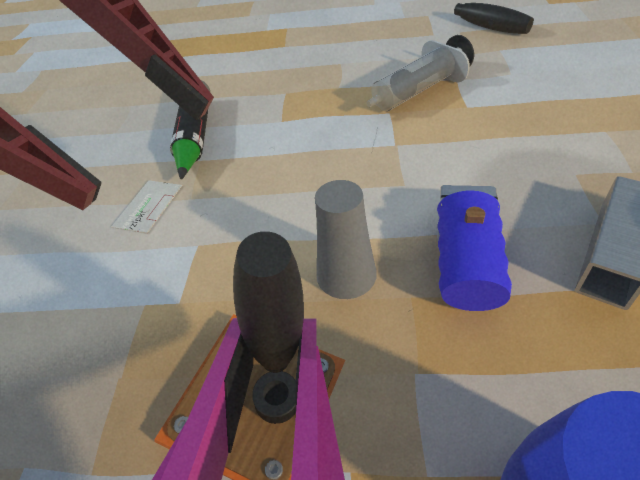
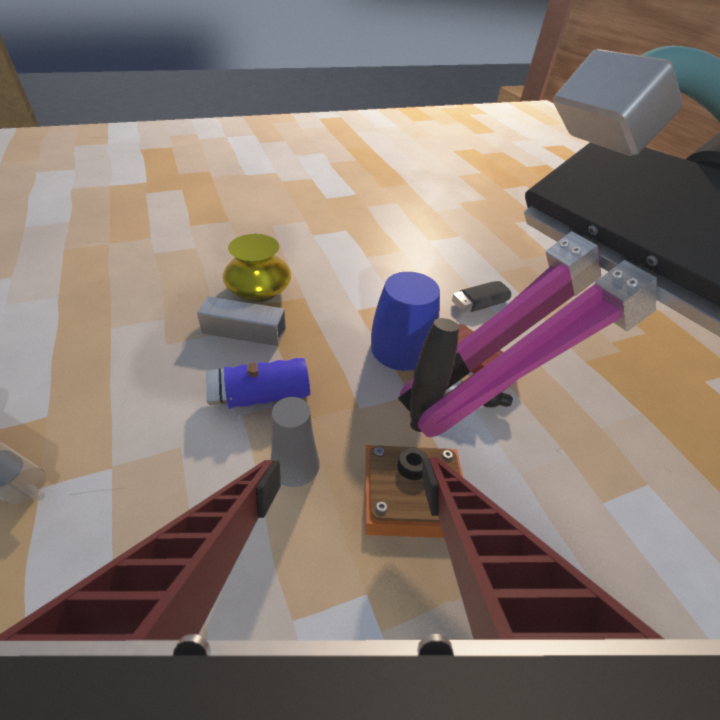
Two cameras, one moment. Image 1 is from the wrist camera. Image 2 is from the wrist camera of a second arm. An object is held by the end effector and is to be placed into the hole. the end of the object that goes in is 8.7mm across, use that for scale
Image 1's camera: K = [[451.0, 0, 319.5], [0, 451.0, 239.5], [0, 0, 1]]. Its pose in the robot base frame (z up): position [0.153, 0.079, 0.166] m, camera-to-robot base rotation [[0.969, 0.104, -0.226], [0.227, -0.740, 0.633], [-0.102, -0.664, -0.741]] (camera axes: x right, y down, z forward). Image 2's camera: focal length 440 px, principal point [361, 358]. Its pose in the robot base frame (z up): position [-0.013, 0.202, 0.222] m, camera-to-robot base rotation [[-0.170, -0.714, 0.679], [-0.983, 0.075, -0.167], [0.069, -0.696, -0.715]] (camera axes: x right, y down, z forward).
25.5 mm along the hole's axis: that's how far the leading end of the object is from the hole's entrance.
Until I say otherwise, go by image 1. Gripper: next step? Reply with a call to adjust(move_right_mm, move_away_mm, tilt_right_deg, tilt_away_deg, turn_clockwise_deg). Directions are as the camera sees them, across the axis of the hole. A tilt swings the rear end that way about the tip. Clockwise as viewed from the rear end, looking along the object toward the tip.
adjust(-1.6, -0.8, -1, 5, 0)
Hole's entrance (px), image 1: [275, 392]
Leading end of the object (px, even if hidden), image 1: [275, 359]
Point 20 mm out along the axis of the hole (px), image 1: [272, 370]
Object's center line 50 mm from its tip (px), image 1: [267, 281]
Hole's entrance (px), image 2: [414, 459]
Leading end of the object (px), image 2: [418, 426]
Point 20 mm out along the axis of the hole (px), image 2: [419, 434]
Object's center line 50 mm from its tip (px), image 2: [440, 346]
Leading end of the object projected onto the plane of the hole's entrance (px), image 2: [411, 457]
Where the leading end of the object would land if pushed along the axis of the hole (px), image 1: [279, 389]
